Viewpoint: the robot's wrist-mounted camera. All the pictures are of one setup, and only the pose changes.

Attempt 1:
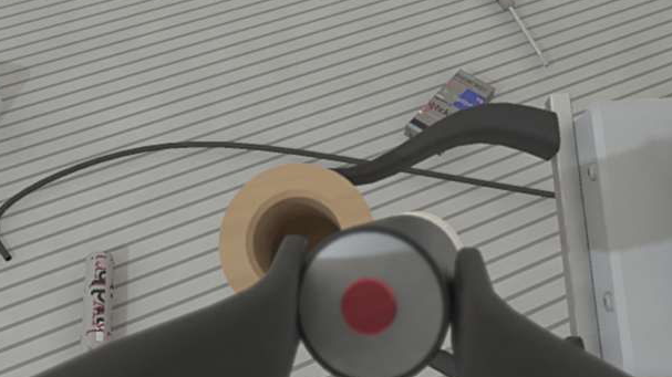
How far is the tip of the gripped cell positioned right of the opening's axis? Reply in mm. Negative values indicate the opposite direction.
28.6

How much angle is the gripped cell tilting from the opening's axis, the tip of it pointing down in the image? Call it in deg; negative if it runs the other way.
-9.7

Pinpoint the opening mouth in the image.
(297,240)

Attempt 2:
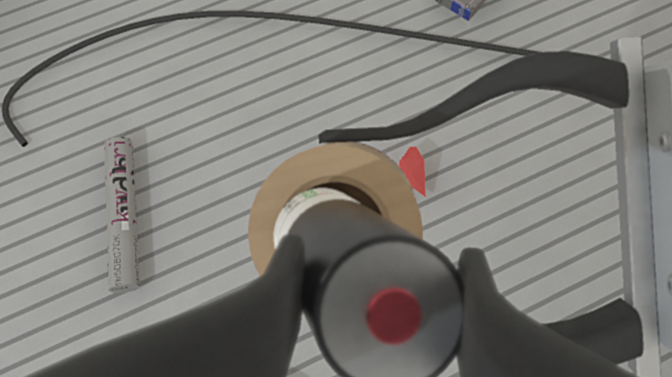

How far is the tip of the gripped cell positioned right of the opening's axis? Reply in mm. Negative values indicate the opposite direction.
-2.5

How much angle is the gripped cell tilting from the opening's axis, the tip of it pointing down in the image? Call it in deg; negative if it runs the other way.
-0.3

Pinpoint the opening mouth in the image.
(334,233)

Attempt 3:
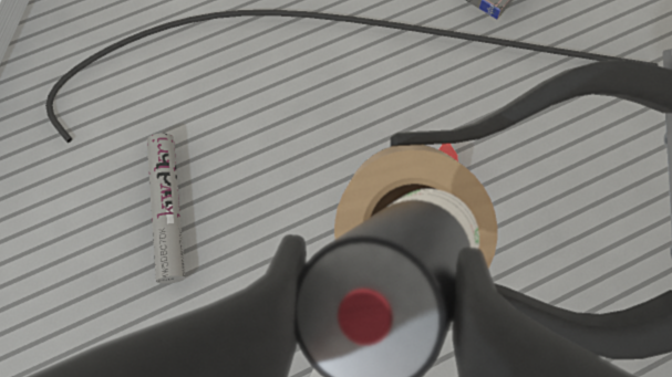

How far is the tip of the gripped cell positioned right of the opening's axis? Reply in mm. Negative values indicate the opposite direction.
2.6

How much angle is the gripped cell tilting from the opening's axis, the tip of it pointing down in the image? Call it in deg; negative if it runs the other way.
0.4

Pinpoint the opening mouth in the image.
(415,231)

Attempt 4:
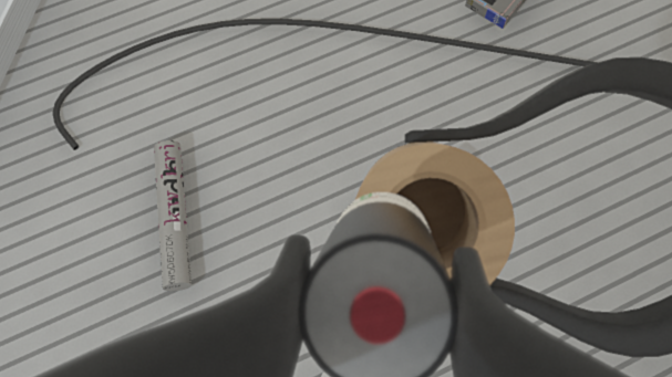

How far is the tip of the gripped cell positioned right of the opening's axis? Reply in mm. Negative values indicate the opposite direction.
-12.3

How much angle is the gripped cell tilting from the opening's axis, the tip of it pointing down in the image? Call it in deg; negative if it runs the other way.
0.0

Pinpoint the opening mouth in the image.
(432,224)

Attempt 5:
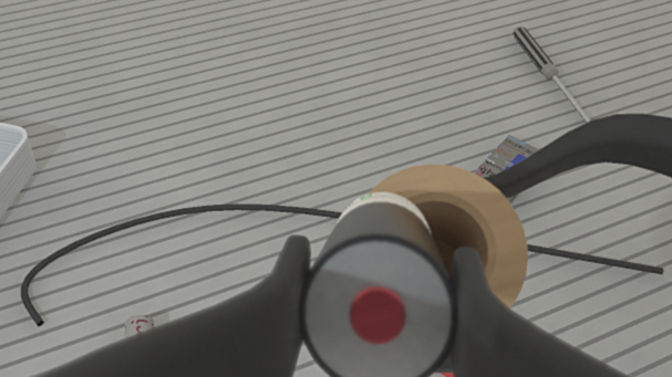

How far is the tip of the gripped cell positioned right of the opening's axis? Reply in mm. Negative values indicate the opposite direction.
-12.4

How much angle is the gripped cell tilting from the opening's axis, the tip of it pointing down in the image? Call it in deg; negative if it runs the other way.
-21.9

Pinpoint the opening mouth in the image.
(437,248)

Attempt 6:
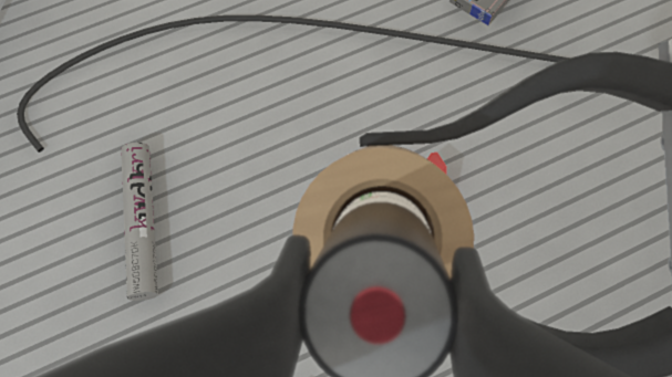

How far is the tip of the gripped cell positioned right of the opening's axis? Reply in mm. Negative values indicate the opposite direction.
-0.1

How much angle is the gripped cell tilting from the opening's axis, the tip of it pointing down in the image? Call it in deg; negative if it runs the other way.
0.0

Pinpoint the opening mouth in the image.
(382,238)

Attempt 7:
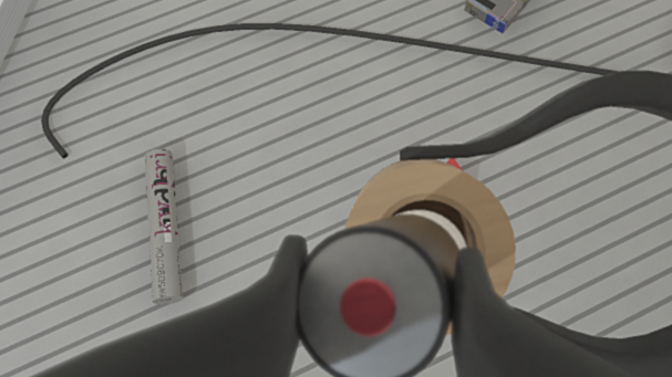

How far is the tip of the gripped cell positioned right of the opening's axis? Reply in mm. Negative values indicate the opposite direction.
-2.4

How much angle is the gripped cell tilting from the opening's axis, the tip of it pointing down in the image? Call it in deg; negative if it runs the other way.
4.0

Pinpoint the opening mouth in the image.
(427,250)

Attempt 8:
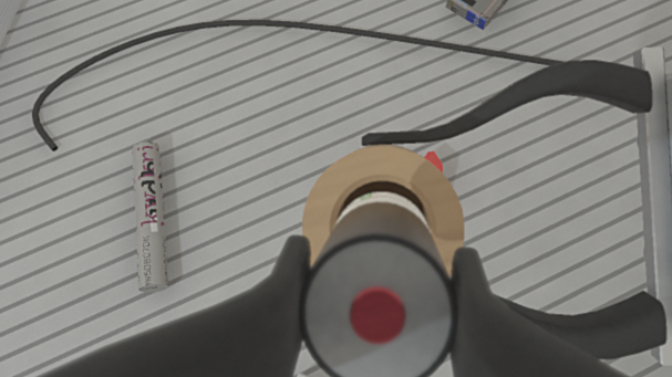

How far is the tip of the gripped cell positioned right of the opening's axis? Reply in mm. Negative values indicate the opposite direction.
0.0

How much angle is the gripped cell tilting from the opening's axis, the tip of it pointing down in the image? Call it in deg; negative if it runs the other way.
0.0

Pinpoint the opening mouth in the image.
(382,227)
